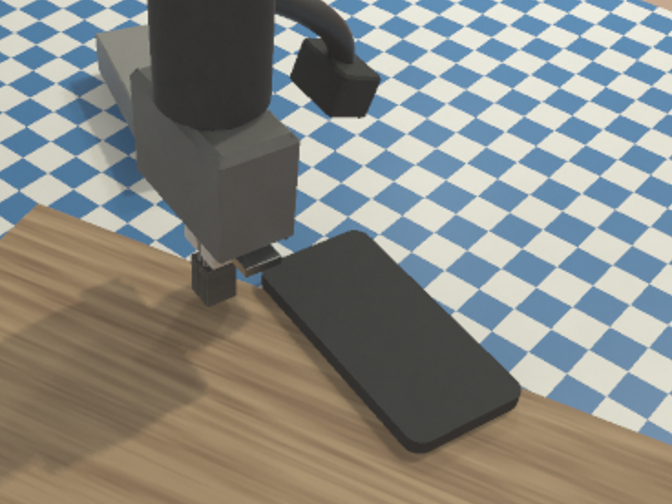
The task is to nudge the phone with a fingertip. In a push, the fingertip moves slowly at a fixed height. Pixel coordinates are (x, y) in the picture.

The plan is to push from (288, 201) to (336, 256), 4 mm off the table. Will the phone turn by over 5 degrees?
No
